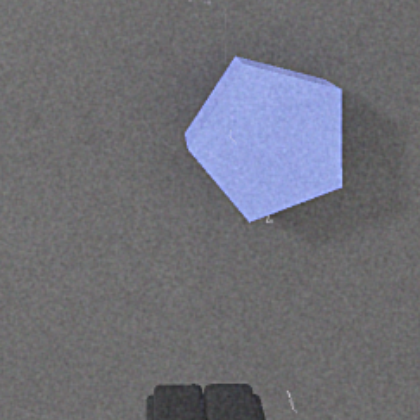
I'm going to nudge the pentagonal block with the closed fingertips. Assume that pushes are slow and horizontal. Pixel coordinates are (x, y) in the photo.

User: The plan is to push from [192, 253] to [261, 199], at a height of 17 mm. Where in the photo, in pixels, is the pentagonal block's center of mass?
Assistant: [267, 135]

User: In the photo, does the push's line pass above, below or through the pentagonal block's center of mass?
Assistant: Below it

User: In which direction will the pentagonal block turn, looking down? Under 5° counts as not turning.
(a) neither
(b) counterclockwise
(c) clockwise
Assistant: b
